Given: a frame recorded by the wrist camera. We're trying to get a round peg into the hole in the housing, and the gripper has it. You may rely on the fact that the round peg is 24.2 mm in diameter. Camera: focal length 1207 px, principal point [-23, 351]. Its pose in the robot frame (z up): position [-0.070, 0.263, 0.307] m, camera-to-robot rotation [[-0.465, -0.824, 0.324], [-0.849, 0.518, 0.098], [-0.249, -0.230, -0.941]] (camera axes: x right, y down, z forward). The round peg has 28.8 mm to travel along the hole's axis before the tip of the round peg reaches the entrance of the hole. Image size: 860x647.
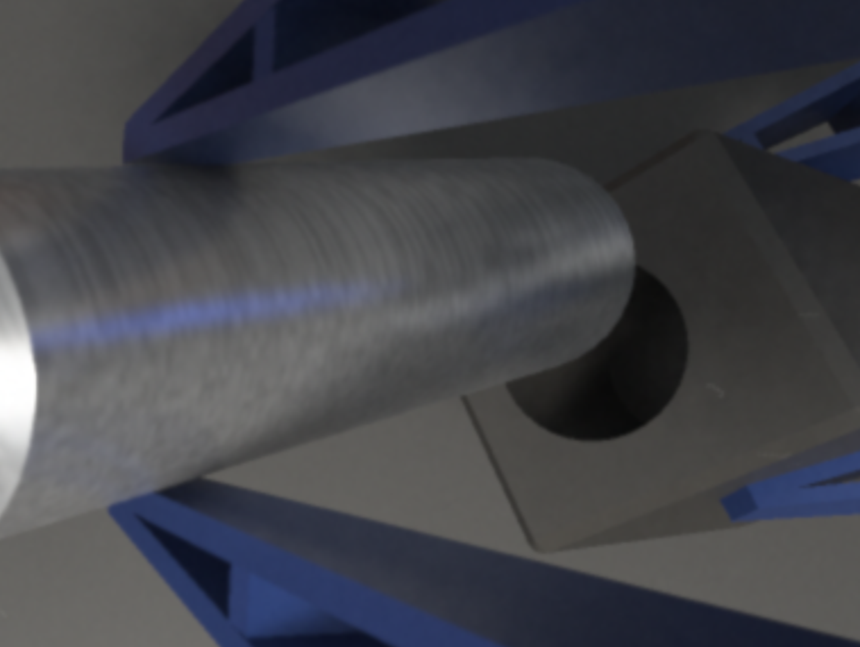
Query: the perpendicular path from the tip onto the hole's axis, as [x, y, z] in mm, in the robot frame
[-3.6, 8.5, -5.4]
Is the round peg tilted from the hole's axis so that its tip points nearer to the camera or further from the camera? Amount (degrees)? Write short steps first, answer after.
Tip at [527, 263]
50 mm back along its center line: [287, 302]
If it were straight, that would be at [247, 217]
The difference has a component of 46.1 px nearer to the camera
At about 9.07 px/mm, that's 46.1 / 9.07 = 5.1 mm
Its rear end leans asin(5.1 / 50) = 6° that way, so its tip points further from the camera
Final answer: 6° further
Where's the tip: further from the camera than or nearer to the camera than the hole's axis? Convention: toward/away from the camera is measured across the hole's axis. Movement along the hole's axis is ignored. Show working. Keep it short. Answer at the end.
Tip at [527, 263], hole at [587, 348]
Gap along the axis ≈ 28.8 mm
Pushed straight in, it lands at [638, 282]
Its miss has a component of 39.1 px nearer to the camera
Scale that way ≈ 7.78 px/mm
Offset = 39.1 / 7.78 = 5.0 mm
Final answer: Nearer
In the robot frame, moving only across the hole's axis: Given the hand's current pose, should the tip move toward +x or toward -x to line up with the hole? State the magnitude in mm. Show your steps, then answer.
Move toward the bottom of the picture ≈ 9.4 mm, along [-0.73, 0.62, -0.28]
Move further from the camera ≈ 5.0 mm, along [0.66, 0.52, -0.55]
x: 9.4 × -0.73 + 5.0 × 0.66 = -3.6 mm
Final answer: 3.6 mm -x
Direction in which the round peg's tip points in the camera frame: [0.73, -0.12, 0.68]
